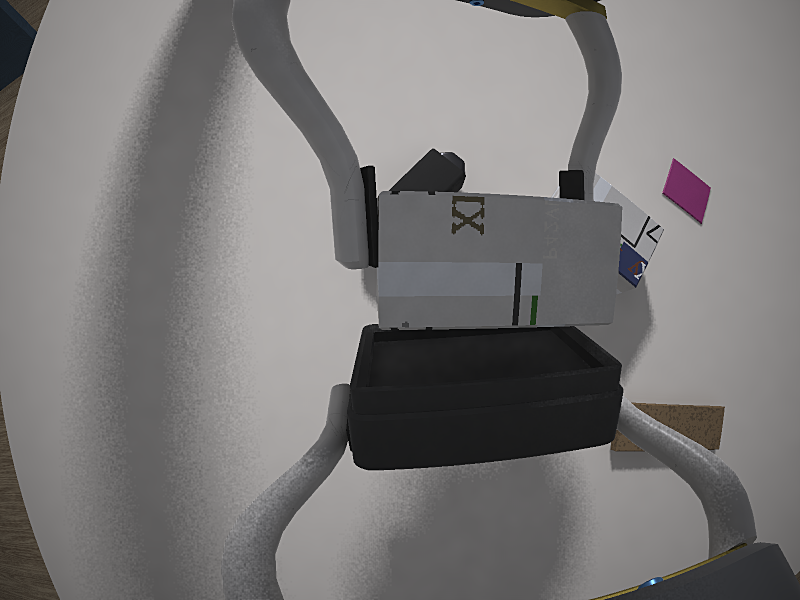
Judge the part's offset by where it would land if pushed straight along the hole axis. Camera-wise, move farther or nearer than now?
Farther
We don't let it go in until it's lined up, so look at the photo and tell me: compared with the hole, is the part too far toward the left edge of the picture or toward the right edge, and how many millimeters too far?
Toward the right edge, 2.0 mm
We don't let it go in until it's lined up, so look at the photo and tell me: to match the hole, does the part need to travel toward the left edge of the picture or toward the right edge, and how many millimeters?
Toward the left edge, 2.0 mm
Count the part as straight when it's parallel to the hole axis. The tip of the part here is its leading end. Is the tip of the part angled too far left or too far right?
Too far left
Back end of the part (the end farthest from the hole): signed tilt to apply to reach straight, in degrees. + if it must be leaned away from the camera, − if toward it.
-2.6°
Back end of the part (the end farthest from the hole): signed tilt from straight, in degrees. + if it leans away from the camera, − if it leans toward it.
2.6°
